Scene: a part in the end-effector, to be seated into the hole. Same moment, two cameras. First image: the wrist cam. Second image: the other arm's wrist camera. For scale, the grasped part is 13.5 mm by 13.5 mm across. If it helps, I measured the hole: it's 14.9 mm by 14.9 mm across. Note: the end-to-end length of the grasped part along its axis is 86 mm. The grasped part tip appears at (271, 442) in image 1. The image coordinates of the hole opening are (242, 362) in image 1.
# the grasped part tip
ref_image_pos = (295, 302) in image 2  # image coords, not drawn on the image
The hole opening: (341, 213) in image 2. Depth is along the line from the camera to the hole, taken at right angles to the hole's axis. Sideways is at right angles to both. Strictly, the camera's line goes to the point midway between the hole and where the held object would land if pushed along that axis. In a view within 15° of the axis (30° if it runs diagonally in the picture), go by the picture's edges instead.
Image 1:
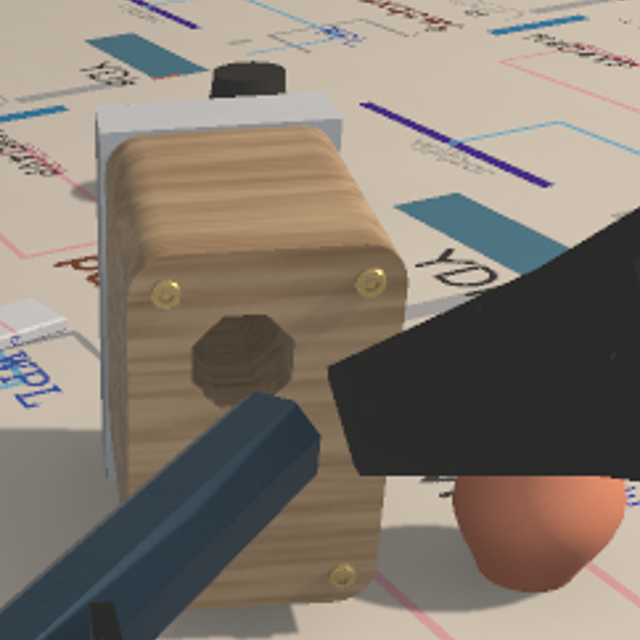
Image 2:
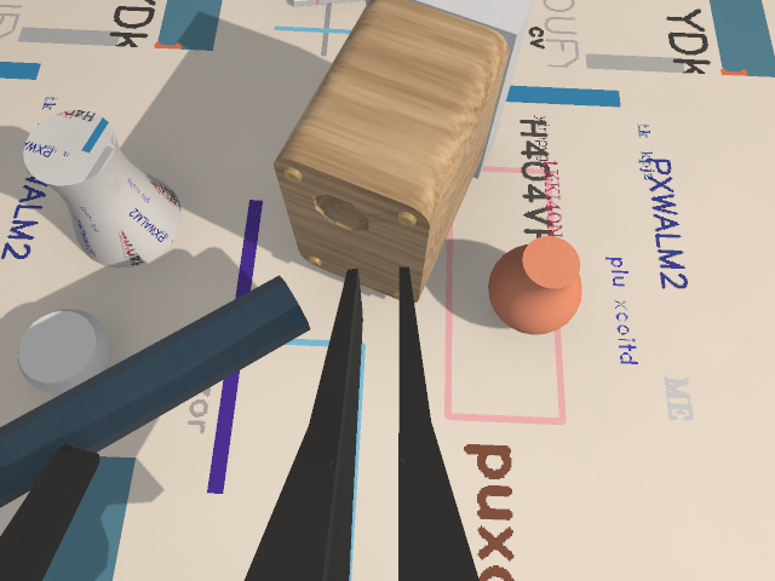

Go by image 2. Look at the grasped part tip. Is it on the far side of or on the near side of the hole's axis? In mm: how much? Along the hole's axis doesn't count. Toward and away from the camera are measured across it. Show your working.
Image 2: tip at (295, 302), hole at (341, 213)
Image 1: tip at (271, 442), hole at (242, 362)
Let g be the gap along the axis, d the offset away from image 2's camera, and s the offset to the right in image 2
s ≈ 0.0 mm
In image 2 it looks 23.3 mm out along the axis: 0.91 g + 0.41 d = 23.3
In image 1 it looks 0.5 mm across the axis (right is positive): -0.55 d + 0.83 s = 0.5
Solving: g = 26.0 mm, d = -0.9 mm
Answer: Near side, 0.9 mm

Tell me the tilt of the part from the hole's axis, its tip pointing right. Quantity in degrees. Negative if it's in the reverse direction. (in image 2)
33
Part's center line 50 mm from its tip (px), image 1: (68, 633)
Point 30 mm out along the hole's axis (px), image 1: (274, 463)
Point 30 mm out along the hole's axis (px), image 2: (286, 318)
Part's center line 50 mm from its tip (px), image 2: (90, 417)
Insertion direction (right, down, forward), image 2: [0.39, -0.85, 0.35]
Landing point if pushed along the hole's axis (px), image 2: (342, 212)
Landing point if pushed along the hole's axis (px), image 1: (244, 357)
